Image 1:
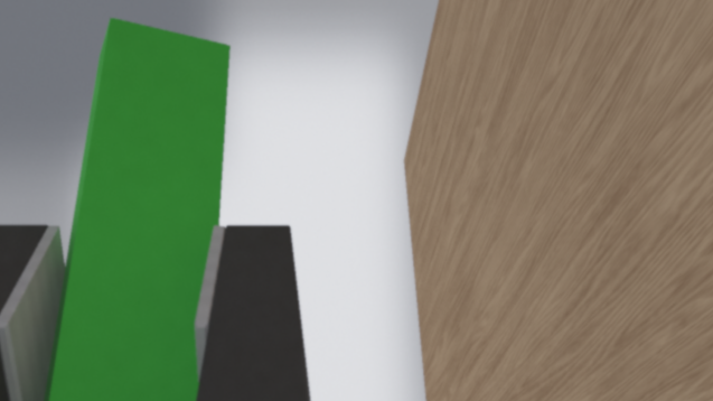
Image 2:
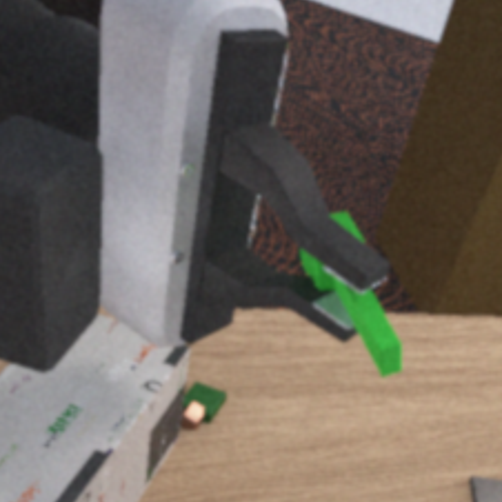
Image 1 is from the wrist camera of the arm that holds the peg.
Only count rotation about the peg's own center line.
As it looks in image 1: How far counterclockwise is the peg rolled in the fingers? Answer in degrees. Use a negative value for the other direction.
-20.8
